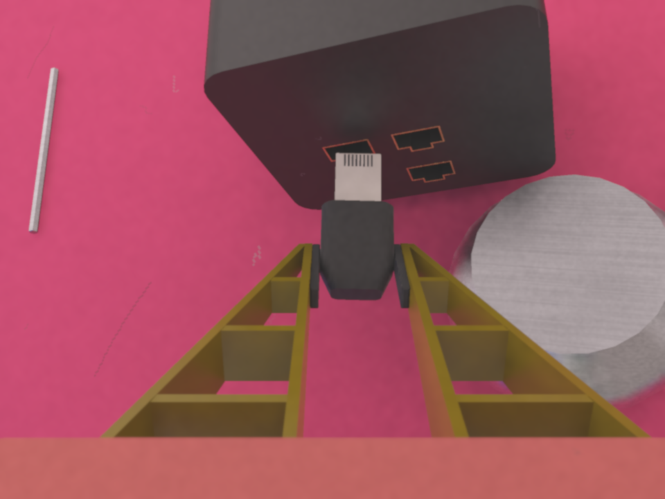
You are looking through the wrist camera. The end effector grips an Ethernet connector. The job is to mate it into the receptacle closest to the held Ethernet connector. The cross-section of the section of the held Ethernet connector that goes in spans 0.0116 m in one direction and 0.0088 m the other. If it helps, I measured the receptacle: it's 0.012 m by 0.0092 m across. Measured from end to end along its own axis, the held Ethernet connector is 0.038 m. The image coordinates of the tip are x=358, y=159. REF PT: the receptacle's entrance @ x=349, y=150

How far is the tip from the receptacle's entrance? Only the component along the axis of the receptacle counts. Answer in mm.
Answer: 5 mm

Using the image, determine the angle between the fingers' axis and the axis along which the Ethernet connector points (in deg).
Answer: 44°

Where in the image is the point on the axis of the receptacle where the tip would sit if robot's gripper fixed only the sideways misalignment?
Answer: x=349, y=165

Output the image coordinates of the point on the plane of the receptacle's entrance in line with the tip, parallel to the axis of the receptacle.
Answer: x=357, y=143

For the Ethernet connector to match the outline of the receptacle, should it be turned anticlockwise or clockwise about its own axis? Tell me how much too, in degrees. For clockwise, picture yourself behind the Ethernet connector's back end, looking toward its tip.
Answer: anticlockwise, 18°

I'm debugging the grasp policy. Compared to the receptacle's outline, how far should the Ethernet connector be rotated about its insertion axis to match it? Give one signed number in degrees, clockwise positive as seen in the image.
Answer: -18°

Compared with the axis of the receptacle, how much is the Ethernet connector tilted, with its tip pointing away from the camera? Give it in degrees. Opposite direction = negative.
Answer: -1

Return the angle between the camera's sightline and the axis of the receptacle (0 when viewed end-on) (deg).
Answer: 59°

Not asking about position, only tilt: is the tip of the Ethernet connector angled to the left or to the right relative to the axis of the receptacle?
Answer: right

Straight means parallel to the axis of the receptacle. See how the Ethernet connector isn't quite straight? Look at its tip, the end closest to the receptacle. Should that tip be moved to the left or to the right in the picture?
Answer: Left

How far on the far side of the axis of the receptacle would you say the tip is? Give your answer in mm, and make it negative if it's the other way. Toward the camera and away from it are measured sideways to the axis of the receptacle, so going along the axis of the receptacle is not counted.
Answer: -3

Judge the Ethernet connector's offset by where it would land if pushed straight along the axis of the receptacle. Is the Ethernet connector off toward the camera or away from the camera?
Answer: toward the camera

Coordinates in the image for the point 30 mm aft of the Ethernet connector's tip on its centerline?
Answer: x=356, y=265

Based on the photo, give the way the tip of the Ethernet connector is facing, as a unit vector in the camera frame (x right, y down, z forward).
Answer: [0.03, -0.93, 0.38]
